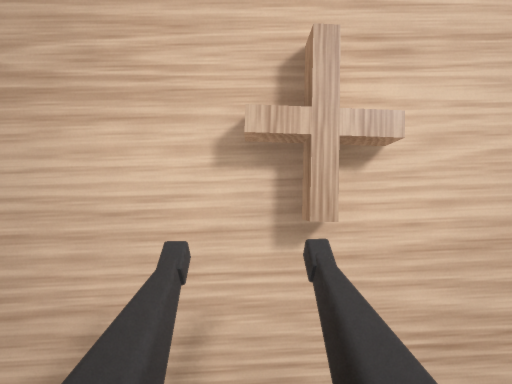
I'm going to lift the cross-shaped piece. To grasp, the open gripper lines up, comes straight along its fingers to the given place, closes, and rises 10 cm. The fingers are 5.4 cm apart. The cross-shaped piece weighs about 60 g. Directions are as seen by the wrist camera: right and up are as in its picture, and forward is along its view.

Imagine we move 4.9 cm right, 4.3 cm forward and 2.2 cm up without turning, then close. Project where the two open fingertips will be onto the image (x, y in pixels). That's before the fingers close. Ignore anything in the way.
(283, 199) and (368, 198)

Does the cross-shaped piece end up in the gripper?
Yes
